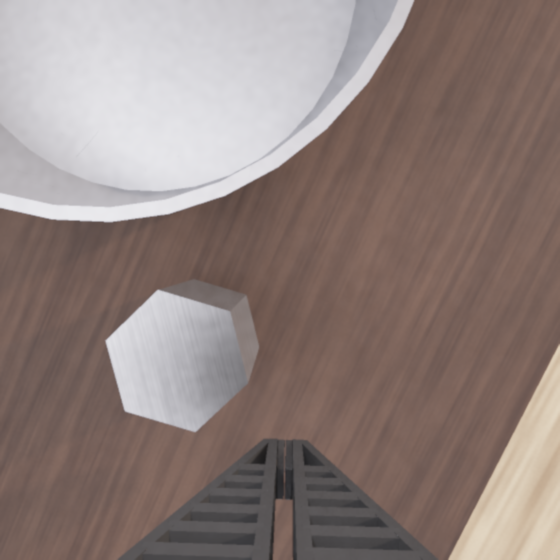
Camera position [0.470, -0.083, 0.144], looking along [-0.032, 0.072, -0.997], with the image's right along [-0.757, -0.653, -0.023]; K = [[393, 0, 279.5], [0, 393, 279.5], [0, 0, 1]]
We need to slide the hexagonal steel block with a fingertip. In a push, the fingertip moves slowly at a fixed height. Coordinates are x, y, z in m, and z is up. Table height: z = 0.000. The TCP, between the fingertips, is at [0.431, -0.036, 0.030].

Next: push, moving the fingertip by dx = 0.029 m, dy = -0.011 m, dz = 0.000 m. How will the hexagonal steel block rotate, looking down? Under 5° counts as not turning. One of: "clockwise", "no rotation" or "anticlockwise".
anticlockwise

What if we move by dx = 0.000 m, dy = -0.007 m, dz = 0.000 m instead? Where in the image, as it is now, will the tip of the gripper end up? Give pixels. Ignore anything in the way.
[300, 436]

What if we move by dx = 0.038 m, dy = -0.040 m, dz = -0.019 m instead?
[276, 267]
